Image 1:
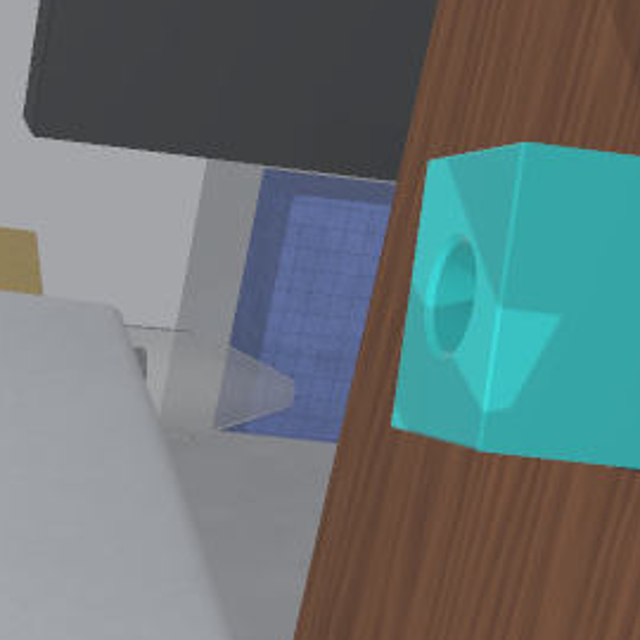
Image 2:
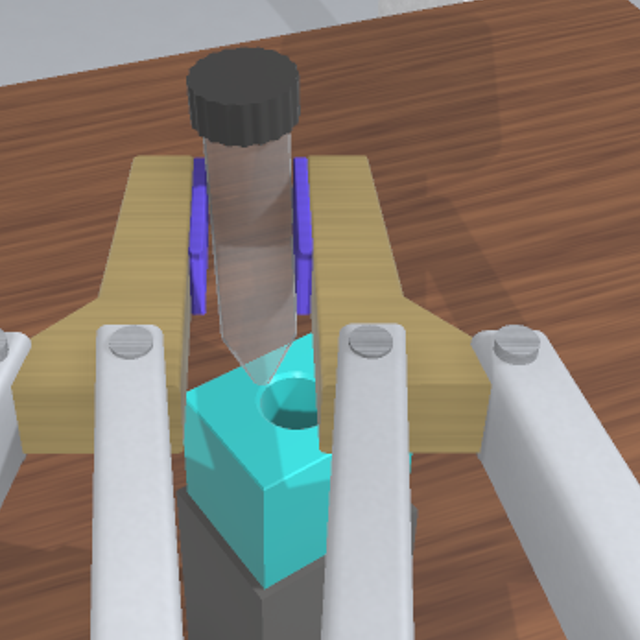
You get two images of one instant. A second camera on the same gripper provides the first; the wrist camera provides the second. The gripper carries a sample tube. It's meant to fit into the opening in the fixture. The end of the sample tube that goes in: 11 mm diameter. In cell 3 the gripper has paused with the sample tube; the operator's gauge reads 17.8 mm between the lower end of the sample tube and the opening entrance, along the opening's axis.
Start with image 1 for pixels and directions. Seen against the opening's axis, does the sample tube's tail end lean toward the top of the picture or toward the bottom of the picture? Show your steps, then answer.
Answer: Leading end at [290, 392]
10 mm back along its center line: [192, 384]
If it were straight, that would be at [193, 381]
The difference has a component of 3.2 px toward the bottom of the picture
At about 10.03 px/mm, that's 3.2 / 10.03 = 0.3 mm
Its tail end leans asin(0.3 / 10) = 2° that way, so its leading end points toward the top of the picture
Answer: Down
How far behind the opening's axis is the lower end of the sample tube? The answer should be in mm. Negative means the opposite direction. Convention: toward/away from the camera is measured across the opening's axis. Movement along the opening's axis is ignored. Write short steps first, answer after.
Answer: Image 1: leading end at [290, 392], opening at [449, 296]
Image 2: leading end at [262, 378], opening at [295, 399]
Let g be the gap along the axis, d the offset away from image 1's camera, and s the offset downward in image 1
s ≈ 11.7 mm
In image 1 it looks 13.6 mm out along the axis: 0.93 g + 0.37 d - 0.01 s = 13.6
In image 2 it looks -5.0 mm across the axis (right is positive): -0.59 d - 0.81 s = -5.0
Solving: g = 17.8 mm, d = -7.6 mm
Answer: -7.6
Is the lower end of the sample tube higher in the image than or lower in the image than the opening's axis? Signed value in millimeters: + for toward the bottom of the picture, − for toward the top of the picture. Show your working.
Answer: Leading end at [290, 392], opening at [449, 296]
Gap along the axis ≈ 17.8 mm
Pushed straight in, it lands at [462, 412]
Its miss has a component of 113.3 px toward the bottom of the picture
Scale that way ≈ 9.72 px/mm
Offset = 113.3 / 9.72 = 11.7 mm
Answer: 11.7
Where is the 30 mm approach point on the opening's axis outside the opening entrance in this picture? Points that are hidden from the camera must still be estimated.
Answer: [170, 263]
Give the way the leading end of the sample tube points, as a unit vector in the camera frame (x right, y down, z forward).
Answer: [0.99, 0.08, 0.06]
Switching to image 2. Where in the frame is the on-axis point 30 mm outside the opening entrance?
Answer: [297, 259]
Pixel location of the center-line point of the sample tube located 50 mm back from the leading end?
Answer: [243, 88]
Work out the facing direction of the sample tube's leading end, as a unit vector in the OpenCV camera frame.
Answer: [0.05, 0.78, 0.63]
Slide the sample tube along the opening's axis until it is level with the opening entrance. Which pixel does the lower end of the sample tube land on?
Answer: [263, 459]
